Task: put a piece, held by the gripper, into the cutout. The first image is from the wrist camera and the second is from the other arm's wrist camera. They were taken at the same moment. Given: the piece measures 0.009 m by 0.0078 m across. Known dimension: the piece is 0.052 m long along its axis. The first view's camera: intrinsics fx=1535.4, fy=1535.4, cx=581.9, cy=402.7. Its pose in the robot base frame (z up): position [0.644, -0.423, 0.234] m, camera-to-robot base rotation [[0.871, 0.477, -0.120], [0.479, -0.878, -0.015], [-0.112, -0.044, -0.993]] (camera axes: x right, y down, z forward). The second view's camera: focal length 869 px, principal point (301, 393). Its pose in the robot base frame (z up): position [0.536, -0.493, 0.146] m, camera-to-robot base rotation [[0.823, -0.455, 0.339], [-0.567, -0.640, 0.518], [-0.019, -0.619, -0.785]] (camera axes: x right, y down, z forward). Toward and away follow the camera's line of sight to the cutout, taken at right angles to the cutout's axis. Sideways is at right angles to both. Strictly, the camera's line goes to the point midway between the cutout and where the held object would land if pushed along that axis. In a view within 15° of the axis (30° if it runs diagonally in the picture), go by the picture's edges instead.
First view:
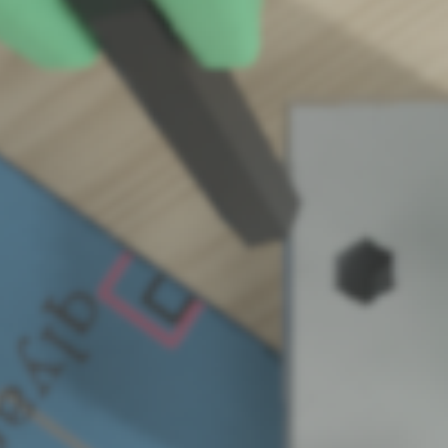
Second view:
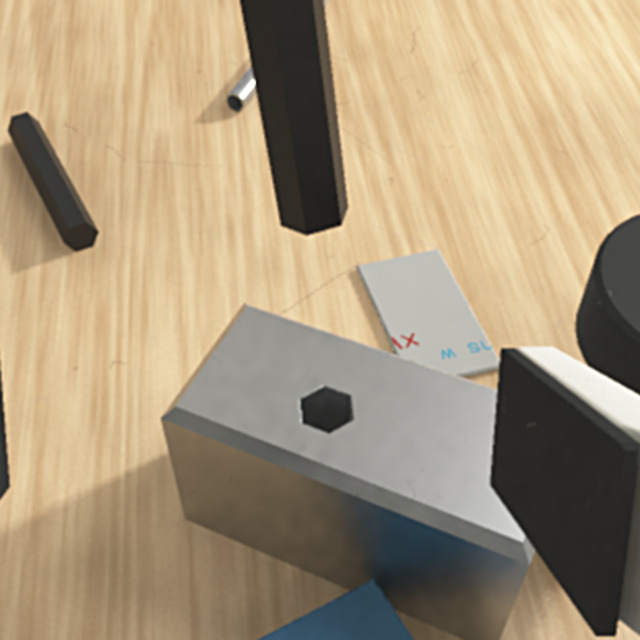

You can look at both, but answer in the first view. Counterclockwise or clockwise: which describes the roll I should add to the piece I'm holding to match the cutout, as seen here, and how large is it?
Counterclockwise, 16°.

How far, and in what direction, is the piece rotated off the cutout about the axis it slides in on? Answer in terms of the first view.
16 degrees clockwise

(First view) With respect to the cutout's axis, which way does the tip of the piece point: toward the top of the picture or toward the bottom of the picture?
Down

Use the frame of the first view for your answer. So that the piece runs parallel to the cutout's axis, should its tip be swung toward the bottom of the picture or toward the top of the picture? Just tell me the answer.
Up

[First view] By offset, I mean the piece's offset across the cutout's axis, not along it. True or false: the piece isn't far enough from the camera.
False
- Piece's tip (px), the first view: (262, 211)
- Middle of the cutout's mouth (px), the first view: (364, 271)
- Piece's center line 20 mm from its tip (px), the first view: (215, 137)
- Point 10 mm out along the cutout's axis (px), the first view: (344, 260)
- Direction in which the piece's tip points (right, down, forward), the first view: [0.02, 0.23, 0.97]
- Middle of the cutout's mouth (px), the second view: (326, 408)
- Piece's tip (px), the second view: (314, 216)
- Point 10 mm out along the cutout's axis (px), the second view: (326, 368)
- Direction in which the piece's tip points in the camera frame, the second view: [0.14, 0.73, 0.66]
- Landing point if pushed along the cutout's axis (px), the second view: (316, 410)
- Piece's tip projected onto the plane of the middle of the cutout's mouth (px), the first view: (357, 261)

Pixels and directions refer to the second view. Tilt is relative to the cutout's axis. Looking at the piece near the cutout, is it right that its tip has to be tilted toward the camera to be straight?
No

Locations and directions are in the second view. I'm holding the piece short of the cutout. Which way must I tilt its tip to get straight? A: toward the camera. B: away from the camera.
B
